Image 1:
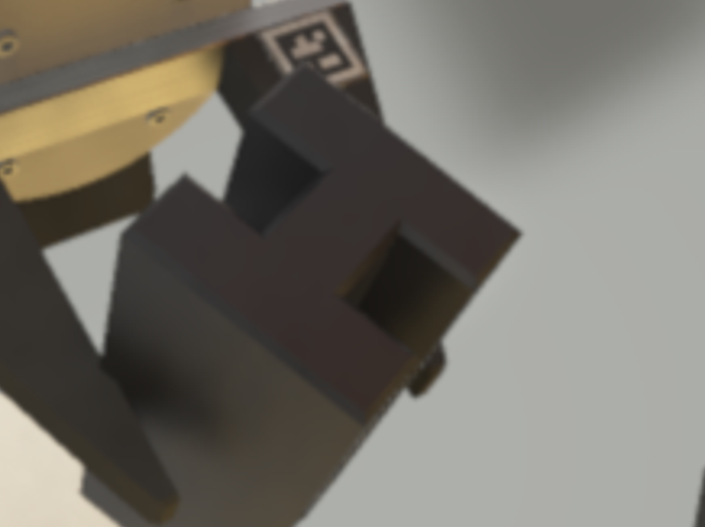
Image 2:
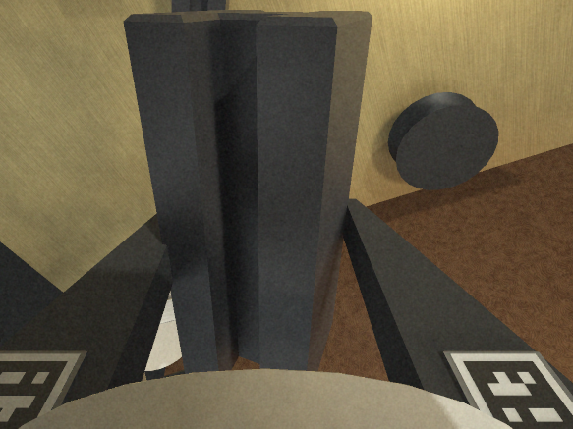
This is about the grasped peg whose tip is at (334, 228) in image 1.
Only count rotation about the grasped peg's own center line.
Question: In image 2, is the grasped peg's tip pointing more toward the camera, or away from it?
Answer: Away
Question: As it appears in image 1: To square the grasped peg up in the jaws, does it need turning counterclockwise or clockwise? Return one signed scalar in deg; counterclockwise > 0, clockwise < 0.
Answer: -22
